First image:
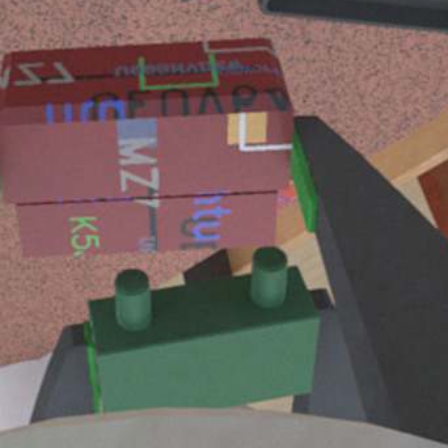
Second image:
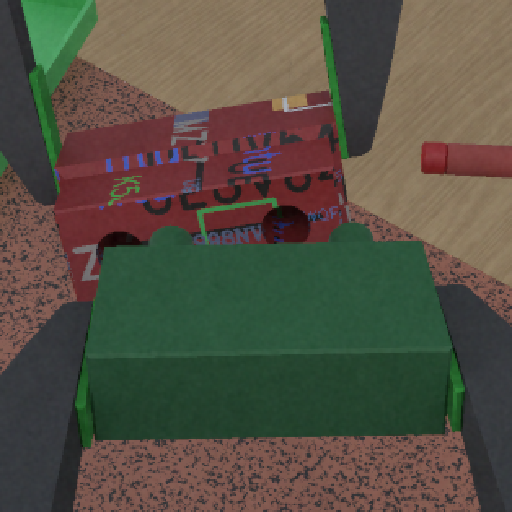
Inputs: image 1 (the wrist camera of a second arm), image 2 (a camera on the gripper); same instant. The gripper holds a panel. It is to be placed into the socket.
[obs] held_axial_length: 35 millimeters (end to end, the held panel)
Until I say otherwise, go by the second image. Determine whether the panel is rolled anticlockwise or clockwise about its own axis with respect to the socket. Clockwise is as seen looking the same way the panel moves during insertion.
Clockwise
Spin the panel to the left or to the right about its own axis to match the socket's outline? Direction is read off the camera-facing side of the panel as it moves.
Left
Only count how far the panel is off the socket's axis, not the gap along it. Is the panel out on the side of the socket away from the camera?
No
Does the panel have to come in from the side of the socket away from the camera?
No
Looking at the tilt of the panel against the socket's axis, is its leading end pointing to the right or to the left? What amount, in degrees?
Left, 1°
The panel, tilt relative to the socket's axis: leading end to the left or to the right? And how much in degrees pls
Left, 1°
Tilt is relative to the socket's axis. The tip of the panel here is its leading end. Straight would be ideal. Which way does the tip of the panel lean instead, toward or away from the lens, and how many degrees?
Toward the lens, 4°
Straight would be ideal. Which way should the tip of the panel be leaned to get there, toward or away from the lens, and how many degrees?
Away from the lens, 4°
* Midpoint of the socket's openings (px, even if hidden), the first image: [146, 219]
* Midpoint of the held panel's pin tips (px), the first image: [201, 268]
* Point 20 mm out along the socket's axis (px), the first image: [150, 298]
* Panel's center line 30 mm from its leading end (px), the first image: [201, 368]
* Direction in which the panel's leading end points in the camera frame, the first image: [-0.06, -0.79, -0.61]
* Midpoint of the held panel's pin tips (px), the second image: [261, 240]
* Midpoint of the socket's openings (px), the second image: [202, 240]
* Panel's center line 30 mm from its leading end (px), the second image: [267, 368]
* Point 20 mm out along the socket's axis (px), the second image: [198, 306]
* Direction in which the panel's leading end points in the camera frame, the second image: [0.00, -0.49, 0.87]
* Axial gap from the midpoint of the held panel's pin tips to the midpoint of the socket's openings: 9.5 mm
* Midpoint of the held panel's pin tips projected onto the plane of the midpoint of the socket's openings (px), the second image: [260, 212]
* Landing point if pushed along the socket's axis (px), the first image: [201, 228]
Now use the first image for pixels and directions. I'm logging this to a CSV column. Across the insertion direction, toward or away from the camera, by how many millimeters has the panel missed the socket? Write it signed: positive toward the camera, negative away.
2.7
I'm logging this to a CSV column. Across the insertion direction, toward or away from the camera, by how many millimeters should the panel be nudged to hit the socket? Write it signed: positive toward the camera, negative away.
-2.7
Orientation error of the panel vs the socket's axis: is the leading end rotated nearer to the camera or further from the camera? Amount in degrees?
Nearer, 4°
